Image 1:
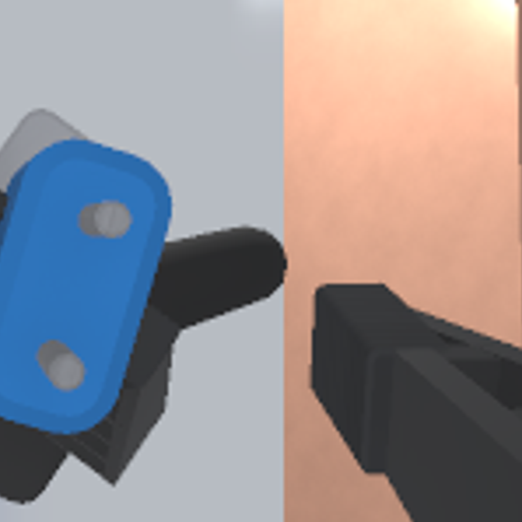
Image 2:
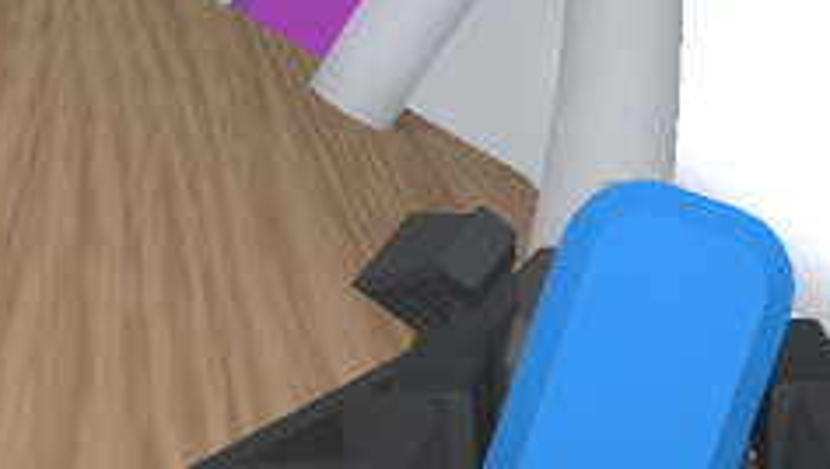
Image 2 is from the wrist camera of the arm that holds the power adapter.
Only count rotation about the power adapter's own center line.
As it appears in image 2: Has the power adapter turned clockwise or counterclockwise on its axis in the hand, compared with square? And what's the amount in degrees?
20.2° clockwise
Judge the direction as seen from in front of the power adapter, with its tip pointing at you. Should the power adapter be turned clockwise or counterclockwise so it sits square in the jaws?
clockwise
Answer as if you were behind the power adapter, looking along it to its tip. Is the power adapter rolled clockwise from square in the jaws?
yes
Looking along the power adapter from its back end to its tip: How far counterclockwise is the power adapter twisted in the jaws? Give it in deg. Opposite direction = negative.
-20.2
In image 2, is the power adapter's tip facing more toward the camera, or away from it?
away
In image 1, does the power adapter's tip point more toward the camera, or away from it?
toward
